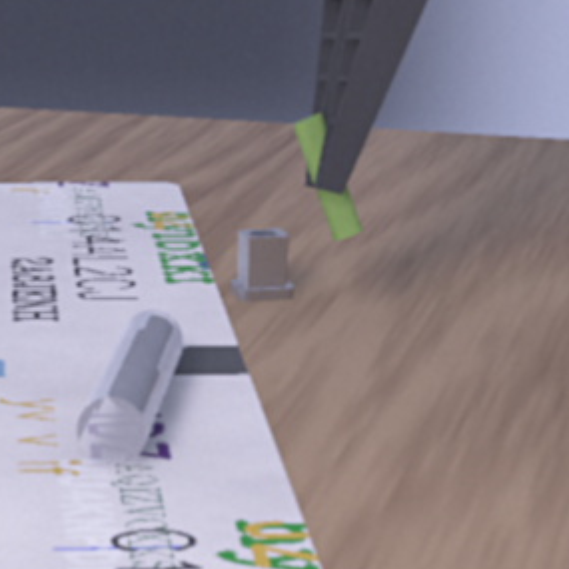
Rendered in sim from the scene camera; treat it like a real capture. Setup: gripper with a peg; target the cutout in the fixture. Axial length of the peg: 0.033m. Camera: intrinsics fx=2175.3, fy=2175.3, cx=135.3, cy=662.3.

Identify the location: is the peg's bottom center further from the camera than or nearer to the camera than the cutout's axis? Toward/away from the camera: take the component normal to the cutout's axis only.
Nearer

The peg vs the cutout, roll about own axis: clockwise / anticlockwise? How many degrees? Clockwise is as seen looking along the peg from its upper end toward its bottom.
Unclear from this view: probably between 17 degrees clockwise and 14 degrees anticlockwise. I'd look again from closer, or from another side.

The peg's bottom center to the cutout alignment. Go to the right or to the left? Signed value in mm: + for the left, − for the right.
+23.9

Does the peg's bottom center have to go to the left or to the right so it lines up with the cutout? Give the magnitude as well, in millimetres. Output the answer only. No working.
23.9 mm left

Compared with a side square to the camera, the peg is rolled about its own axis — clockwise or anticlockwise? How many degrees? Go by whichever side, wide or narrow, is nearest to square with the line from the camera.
Hard to tell from this view: somewhere between 2 degrees clockwise and 29 degrees anticlockwise. A closer look or another angle would help.
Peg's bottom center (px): (348, 235)
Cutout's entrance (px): (263, 233)
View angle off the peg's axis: 79 degrees
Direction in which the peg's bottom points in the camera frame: [0.36, 0.87, 0.33]
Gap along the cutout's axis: 7.9 mm
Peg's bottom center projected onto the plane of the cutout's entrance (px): (346, 263)
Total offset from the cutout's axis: 42.5 mm
